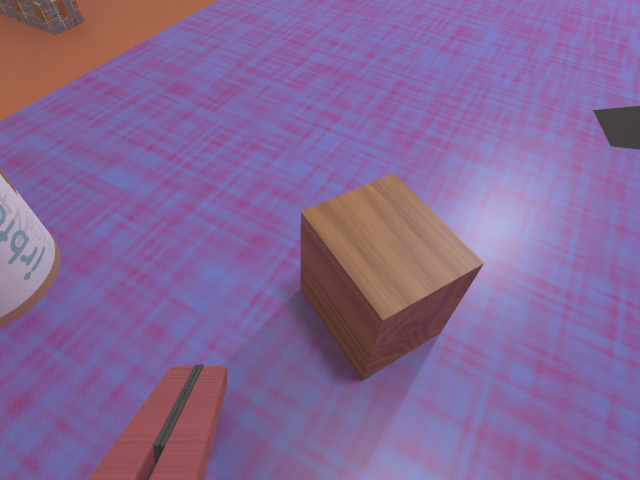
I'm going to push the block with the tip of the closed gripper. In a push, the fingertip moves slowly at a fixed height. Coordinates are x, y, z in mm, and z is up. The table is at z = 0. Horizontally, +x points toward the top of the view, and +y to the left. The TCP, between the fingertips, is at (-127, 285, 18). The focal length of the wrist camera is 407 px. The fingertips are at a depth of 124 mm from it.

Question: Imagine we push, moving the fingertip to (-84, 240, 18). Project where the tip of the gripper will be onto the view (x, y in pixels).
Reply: (341, 259)

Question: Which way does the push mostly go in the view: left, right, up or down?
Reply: right

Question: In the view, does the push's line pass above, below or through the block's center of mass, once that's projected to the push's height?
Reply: Above it

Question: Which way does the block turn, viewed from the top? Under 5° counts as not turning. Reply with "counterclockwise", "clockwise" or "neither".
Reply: clockwise

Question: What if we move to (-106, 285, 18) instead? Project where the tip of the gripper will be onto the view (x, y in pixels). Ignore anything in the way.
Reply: (212, 311)

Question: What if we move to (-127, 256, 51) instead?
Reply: (295, 326)
